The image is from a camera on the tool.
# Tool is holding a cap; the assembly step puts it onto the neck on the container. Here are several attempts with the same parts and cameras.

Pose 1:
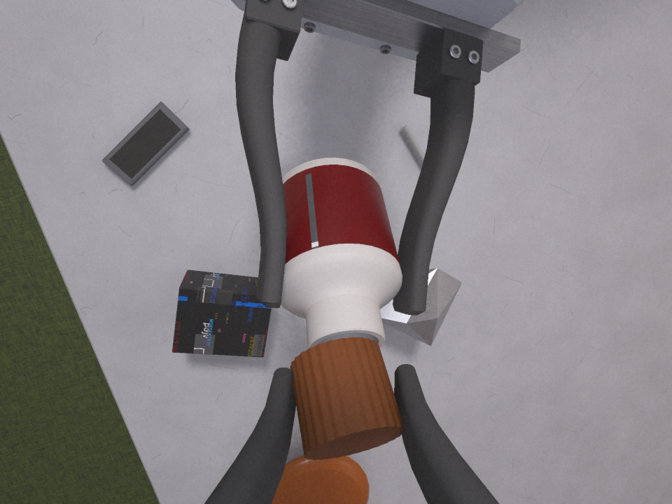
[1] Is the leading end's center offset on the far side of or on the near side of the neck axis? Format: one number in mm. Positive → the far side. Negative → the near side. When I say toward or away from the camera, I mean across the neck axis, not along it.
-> 3.8
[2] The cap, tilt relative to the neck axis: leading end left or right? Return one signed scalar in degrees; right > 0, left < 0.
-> -7
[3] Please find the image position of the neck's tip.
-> (346, 346)
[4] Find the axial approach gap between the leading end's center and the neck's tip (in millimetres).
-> 2.4

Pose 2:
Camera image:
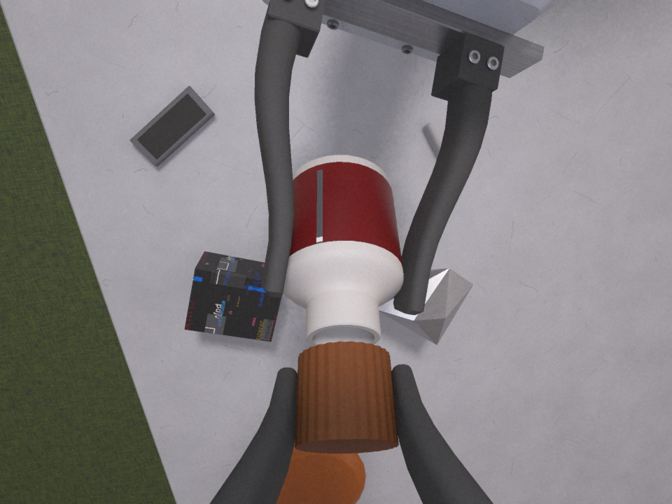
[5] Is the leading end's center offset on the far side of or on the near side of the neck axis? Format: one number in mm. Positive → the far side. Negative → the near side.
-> 0.0
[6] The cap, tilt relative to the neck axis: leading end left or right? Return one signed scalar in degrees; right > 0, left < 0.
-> 0
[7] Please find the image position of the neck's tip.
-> (343, 339)
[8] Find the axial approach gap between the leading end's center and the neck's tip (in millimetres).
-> 6.6

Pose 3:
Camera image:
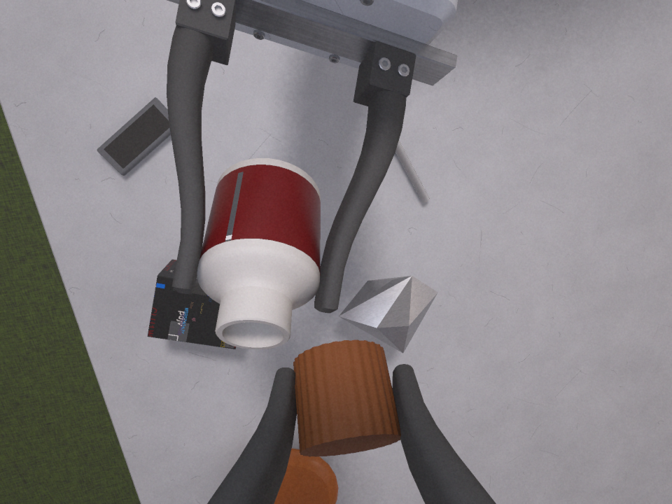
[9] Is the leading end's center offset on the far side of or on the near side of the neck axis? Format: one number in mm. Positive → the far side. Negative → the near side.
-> -4.3
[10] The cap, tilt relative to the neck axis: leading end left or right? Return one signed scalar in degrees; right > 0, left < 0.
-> -7
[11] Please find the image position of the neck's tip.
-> (253, 335)
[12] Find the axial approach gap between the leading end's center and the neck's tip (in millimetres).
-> 9.2

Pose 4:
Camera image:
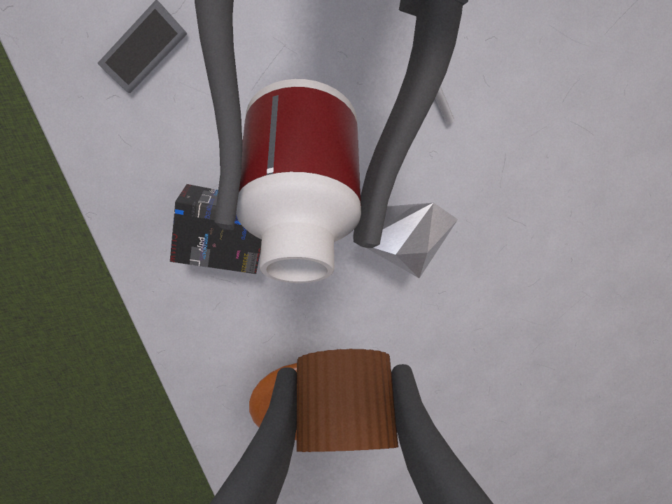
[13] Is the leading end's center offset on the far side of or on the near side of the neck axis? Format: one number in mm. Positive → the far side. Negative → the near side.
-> 4.7
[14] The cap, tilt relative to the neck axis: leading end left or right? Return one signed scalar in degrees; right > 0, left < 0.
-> -2
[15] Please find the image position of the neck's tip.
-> (297, 271)
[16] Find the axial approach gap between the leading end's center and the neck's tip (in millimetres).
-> 29.5

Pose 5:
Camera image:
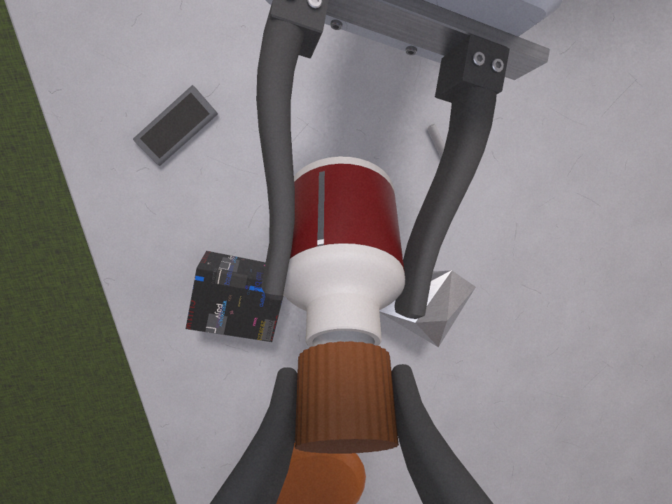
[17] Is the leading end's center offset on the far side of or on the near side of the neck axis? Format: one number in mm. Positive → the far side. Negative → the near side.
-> 0.4
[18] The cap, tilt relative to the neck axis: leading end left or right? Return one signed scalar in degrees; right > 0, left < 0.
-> -1
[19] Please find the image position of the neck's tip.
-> (343, 342)
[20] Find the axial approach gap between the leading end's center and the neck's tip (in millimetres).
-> 5.2

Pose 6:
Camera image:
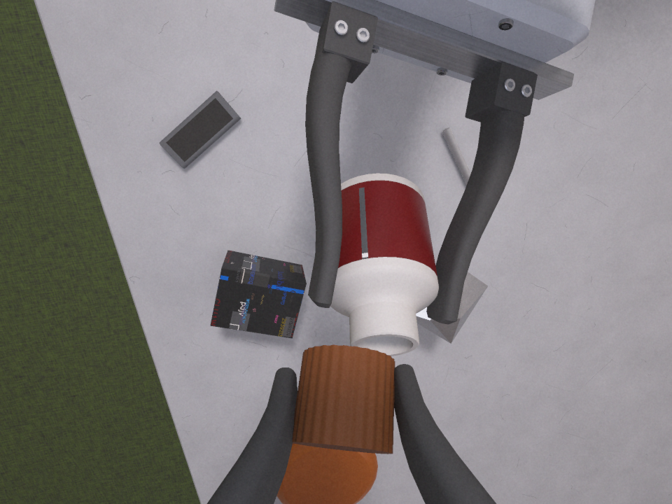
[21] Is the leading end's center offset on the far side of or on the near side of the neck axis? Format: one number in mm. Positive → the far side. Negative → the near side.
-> -15.4
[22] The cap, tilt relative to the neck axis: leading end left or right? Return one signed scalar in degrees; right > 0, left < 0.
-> 6
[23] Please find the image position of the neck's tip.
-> (384, 346)
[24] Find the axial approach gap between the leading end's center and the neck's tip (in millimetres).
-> 9.0

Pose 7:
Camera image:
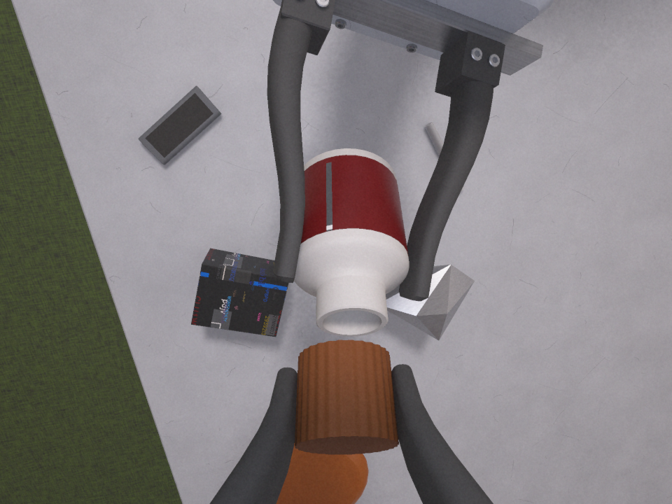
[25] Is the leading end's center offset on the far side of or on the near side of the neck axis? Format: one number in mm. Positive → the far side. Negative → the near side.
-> -2.3
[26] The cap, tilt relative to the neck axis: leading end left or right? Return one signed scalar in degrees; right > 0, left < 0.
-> 0
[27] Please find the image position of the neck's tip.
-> (352, 323)
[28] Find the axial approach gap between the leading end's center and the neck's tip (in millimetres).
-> 13.5

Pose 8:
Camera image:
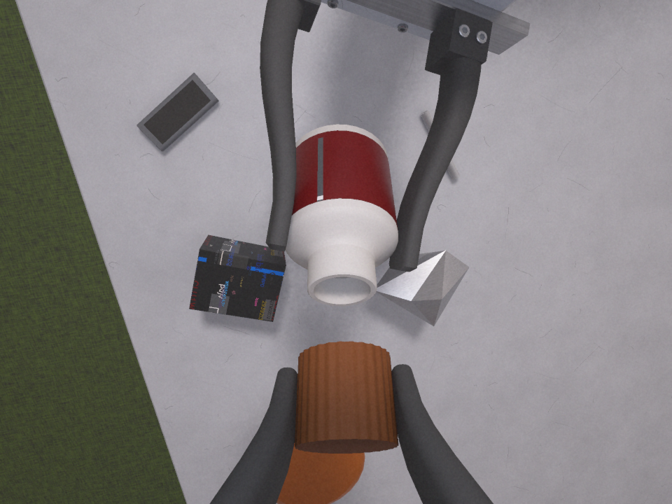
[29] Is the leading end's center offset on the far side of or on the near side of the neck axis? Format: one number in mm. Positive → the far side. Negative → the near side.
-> -0.1
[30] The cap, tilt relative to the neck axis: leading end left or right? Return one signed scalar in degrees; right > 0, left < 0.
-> 0
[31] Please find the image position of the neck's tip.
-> (342, 291)
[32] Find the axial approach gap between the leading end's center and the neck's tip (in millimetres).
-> 25.5
